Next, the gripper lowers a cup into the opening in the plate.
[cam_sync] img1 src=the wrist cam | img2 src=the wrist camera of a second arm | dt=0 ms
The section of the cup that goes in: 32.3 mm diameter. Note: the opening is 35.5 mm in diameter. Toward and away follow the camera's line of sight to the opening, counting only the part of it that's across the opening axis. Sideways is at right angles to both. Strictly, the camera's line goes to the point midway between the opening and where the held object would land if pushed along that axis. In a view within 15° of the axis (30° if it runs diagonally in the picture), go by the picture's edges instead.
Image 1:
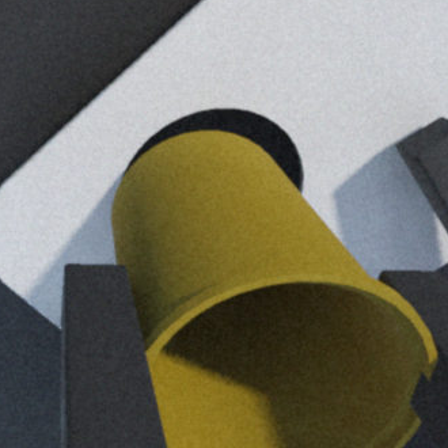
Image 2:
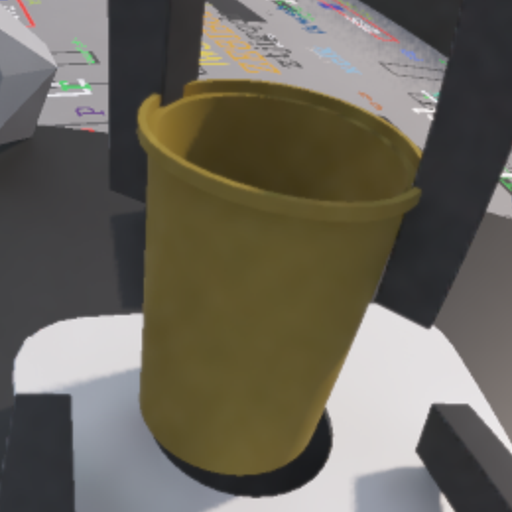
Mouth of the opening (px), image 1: [209, 197]
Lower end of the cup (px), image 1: [197, 212]
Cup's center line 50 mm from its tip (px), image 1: [273, 389]
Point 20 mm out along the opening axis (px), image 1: [240, 253]
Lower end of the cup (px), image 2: [228, 403]
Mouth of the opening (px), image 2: [242, 416]
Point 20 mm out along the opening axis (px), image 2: [268, 337]
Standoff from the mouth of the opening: 3 mm
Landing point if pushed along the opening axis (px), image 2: [224, 414]
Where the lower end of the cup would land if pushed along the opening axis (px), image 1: [193, 205]
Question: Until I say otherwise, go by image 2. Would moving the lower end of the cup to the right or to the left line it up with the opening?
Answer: Right
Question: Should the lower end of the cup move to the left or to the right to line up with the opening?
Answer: Right
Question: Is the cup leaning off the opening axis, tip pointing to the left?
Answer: No
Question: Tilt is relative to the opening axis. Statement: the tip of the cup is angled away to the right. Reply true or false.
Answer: true
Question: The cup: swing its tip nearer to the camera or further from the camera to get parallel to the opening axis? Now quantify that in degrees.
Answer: Further, 2°
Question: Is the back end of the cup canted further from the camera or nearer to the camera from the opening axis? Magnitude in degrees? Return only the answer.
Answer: Further, 2°
